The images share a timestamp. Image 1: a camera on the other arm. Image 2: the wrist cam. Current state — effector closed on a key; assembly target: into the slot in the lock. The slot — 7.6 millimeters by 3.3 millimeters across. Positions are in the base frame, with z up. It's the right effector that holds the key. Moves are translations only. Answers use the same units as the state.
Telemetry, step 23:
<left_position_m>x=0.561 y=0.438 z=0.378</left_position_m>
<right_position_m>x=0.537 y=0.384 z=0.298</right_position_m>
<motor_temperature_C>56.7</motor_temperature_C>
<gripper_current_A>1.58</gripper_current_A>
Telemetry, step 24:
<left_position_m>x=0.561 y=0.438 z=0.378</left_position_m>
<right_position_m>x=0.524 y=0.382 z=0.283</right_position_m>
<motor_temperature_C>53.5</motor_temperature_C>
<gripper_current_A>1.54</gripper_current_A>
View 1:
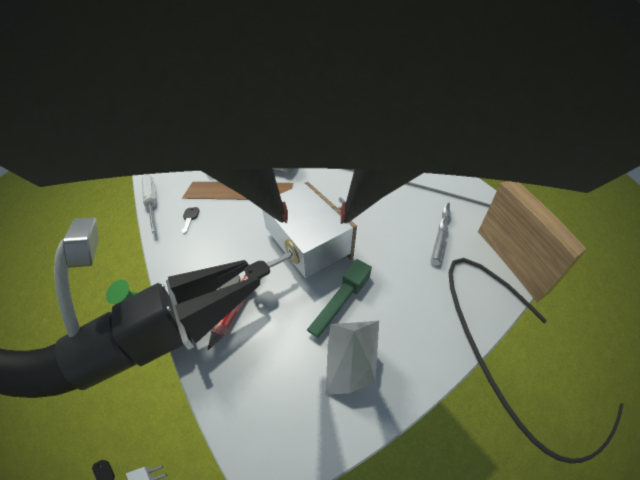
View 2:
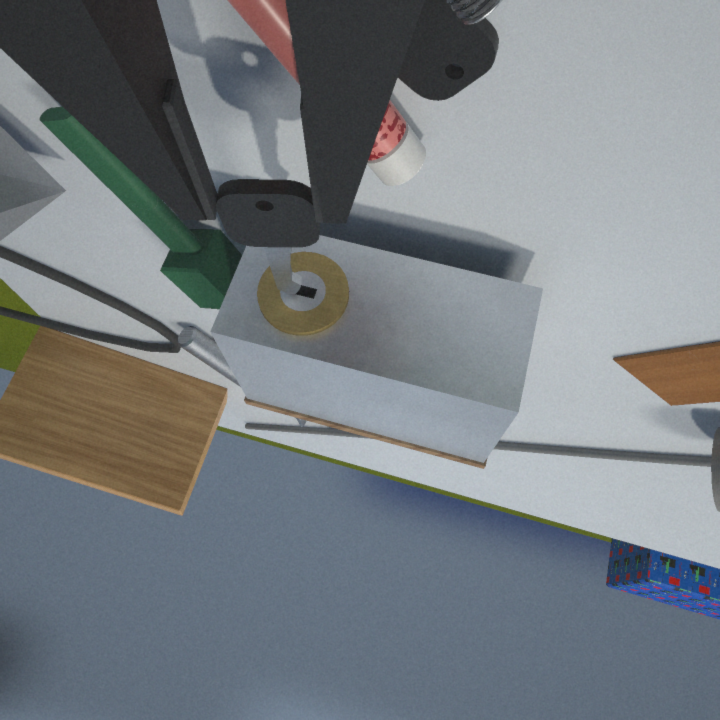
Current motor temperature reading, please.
53.5 C
